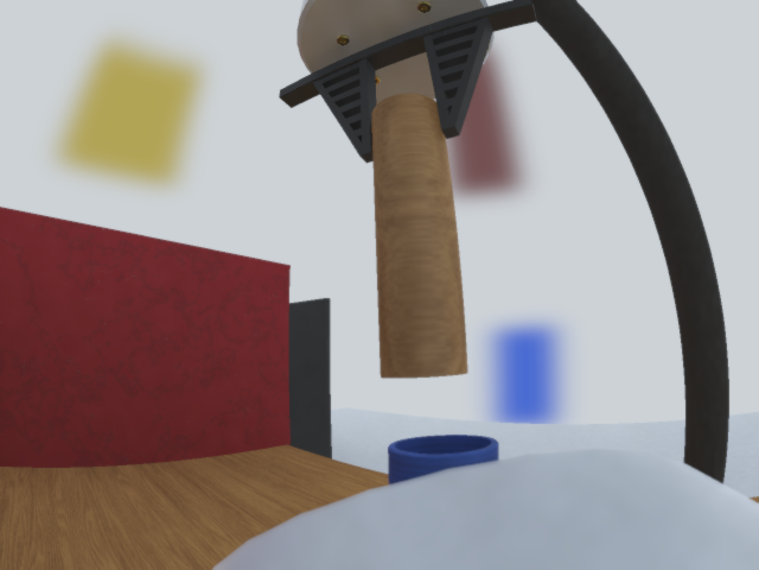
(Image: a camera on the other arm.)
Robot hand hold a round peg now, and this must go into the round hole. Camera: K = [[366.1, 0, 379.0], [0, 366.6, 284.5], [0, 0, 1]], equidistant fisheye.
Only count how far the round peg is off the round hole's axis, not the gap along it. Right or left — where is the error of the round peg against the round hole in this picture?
Left
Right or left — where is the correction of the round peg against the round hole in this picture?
Right
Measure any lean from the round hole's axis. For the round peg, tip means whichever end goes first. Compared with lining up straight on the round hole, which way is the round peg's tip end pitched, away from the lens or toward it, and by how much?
Away from the lens, 2°
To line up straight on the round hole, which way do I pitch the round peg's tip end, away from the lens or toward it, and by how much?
Toward the lens, 2°
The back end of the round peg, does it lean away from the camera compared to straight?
No
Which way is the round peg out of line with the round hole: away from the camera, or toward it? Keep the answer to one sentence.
It is out of line away from the camera.
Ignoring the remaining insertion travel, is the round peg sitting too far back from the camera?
Yes.
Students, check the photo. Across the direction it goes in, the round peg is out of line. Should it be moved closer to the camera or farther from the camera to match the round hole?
Closer
